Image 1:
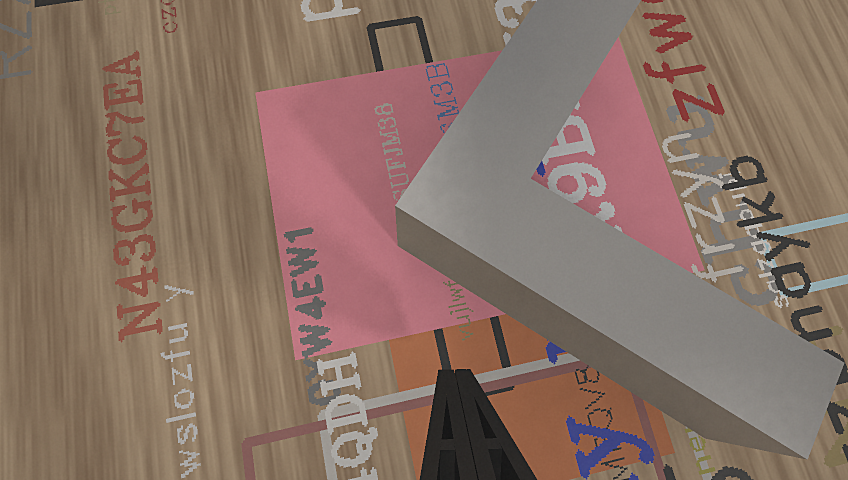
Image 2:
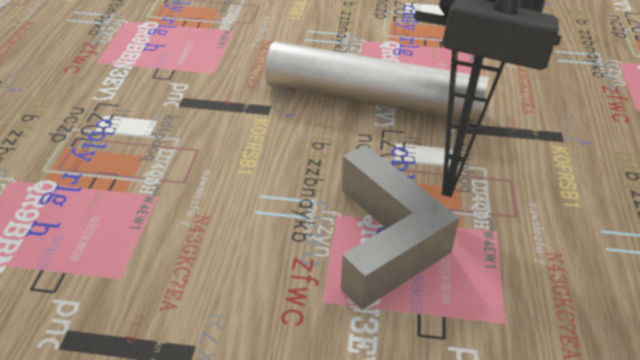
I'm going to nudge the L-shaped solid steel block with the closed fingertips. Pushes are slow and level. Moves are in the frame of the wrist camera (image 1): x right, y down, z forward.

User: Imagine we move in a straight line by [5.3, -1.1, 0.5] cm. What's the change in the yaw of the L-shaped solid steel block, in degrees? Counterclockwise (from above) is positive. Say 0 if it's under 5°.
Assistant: 19

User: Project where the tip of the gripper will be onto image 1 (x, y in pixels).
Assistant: [684, 333]

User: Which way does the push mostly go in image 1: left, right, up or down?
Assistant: right

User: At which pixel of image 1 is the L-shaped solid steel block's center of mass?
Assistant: [564, 211]
